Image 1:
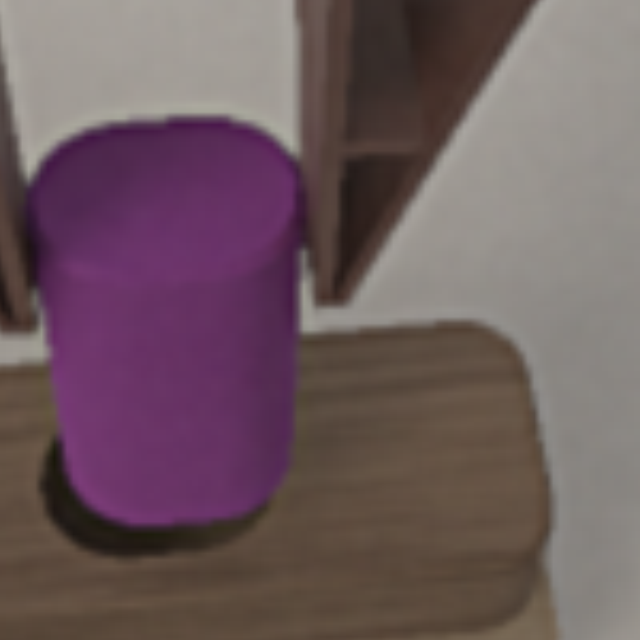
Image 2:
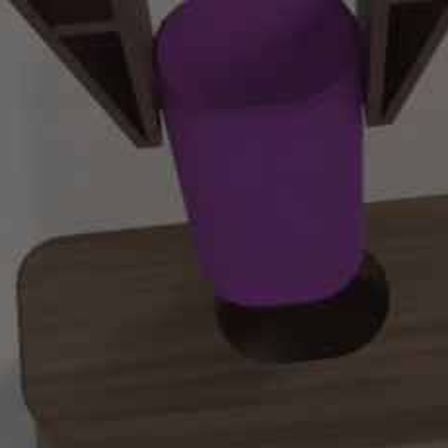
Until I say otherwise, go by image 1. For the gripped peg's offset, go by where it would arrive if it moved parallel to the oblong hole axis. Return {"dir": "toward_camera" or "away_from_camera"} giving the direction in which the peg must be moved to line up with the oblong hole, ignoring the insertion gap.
{"dir": "away_from_camera"}
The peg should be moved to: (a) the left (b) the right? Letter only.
a
